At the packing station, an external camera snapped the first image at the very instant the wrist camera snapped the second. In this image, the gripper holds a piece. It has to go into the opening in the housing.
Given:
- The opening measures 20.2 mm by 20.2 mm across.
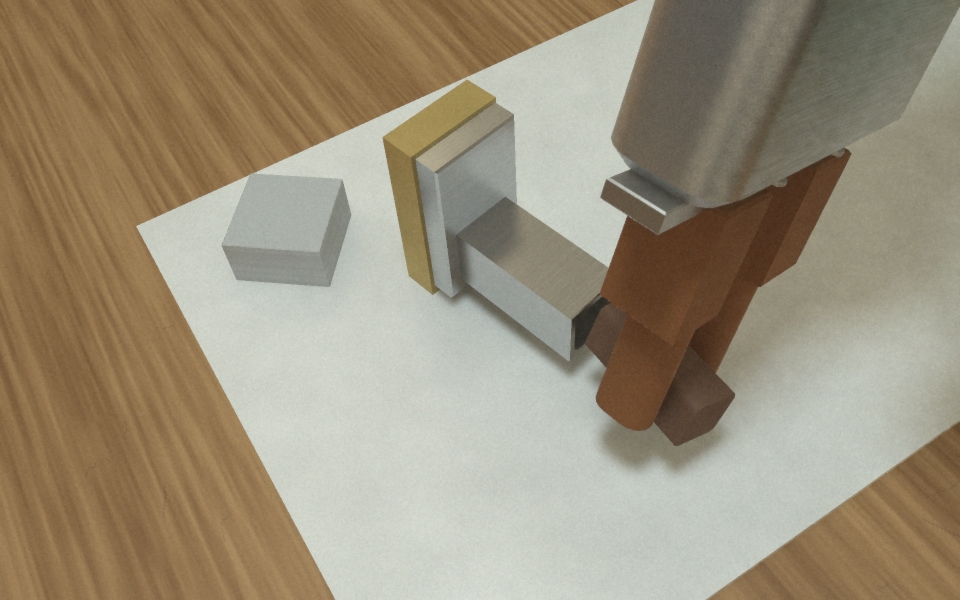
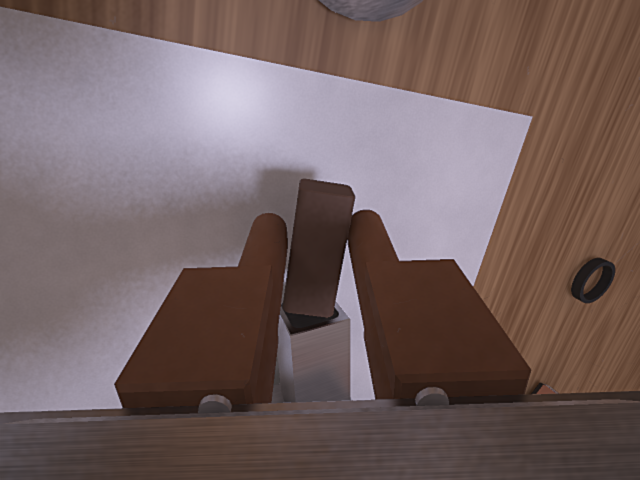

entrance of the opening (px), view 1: [594, 319]
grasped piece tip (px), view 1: [612, 319]
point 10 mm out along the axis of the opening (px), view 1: [616, 335]
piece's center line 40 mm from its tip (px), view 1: [690, 404]
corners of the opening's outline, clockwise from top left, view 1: [575, 319], [615, 284], [611, 319], [573, 353]
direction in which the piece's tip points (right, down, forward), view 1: [-0.54, -0.66, 0.52]
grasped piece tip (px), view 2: [307, 302]
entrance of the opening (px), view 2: [309, 309]
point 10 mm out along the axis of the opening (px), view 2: [308, 288]
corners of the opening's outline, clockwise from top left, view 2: [278, 302], [322, 291], [342, 316], [294, 330]
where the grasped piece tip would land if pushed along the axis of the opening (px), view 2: [308, 315]
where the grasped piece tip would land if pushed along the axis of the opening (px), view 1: [598, 309]
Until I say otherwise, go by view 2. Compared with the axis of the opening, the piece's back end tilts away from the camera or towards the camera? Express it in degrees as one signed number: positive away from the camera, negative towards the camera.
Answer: 5
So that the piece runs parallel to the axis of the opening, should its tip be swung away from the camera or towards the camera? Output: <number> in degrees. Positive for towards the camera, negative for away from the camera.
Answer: -5
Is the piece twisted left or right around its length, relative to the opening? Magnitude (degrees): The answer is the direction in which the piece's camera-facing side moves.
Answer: left, 21°
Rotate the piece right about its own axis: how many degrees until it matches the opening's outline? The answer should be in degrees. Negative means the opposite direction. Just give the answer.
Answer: 21
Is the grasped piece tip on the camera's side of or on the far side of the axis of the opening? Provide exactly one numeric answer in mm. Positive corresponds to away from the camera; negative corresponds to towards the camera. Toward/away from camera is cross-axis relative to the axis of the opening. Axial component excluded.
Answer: -4.3
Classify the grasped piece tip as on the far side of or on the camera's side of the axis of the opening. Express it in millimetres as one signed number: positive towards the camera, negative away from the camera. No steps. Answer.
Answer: 4.3
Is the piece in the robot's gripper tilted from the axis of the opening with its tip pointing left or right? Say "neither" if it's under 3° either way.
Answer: left
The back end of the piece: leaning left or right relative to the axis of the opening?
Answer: right
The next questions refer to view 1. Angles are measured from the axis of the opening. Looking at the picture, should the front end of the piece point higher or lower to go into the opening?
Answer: lower
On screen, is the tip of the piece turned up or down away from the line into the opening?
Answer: up
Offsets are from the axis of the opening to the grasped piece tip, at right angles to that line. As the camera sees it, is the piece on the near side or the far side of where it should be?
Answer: the near side
